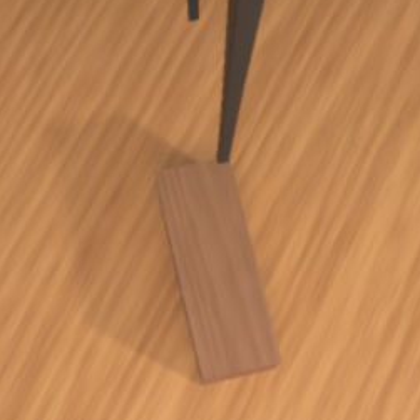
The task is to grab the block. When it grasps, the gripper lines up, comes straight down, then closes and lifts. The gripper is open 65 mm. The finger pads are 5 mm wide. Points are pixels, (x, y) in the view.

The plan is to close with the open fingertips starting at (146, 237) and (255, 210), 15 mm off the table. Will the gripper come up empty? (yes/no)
no
